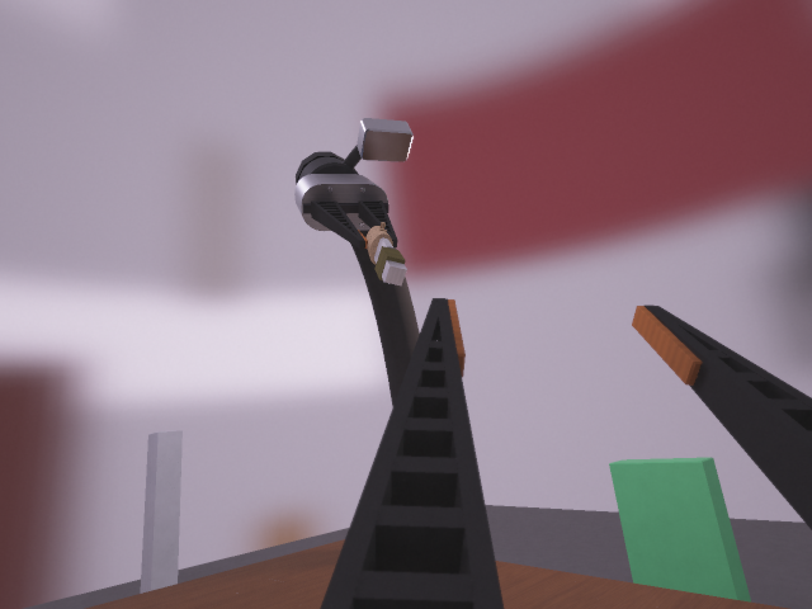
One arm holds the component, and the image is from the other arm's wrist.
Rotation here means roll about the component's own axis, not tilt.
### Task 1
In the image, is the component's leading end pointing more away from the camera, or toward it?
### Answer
toward
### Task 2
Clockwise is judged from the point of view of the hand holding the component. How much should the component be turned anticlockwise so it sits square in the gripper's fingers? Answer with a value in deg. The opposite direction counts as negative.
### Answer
-14.7
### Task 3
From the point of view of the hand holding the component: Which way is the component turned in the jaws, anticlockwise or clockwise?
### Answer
anticlockwise
